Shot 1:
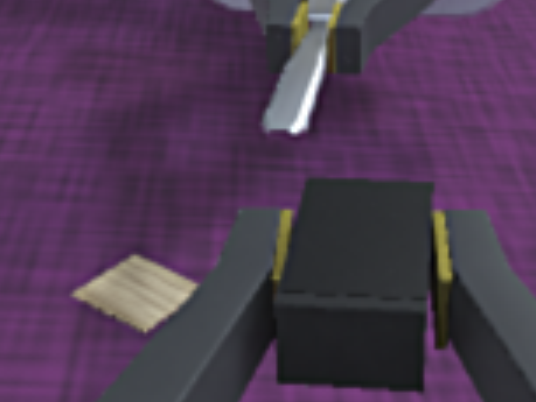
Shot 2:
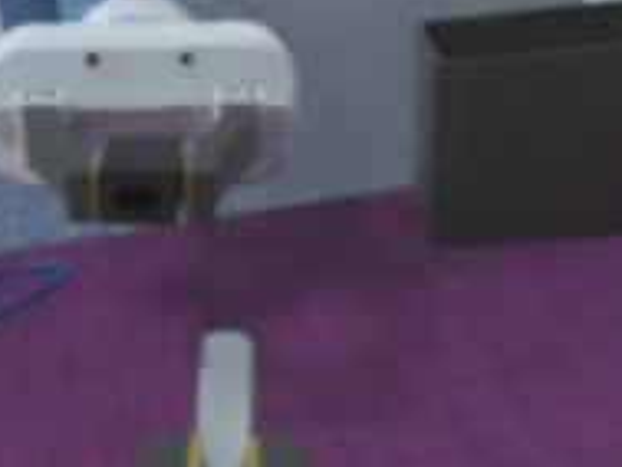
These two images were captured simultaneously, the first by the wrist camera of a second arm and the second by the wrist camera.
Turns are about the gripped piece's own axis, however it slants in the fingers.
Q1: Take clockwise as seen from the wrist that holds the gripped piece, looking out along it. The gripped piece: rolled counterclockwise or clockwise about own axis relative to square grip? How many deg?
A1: 0°
